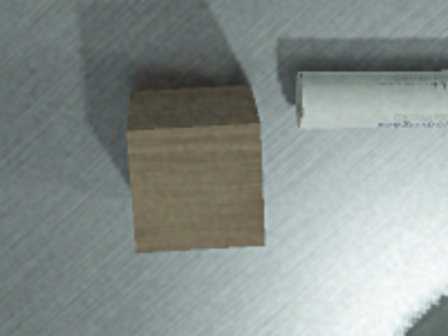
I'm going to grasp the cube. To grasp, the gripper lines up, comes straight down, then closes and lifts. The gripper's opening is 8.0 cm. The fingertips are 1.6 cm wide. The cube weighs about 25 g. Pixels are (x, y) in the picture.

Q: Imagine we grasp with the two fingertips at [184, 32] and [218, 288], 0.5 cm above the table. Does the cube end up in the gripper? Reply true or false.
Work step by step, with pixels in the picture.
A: Way in: clear.
The fingers overlap it by 2.9 cm from their tips.
Width at the pads: 3.4 cm
Once gripped, the pads press on it head-on.
Weight: about 25 g
Center of mass: [195, 165], 0.2 cm horizontally from the middle of where it's gripped
The pads can hold that.
Answer: true
